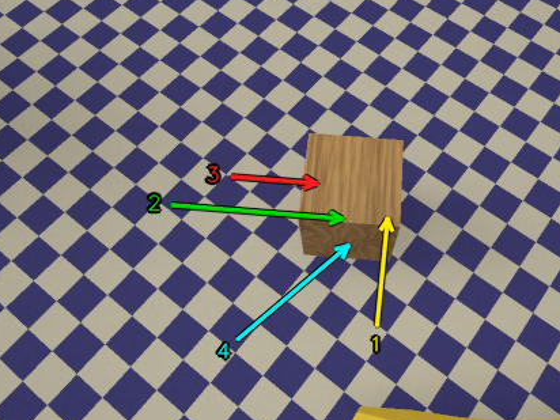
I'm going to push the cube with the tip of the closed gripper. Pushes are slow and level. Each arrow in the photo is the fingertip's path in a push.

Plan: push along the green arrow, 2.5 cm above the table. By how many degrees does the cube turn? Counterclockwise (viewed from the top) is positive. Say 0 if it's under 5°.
28
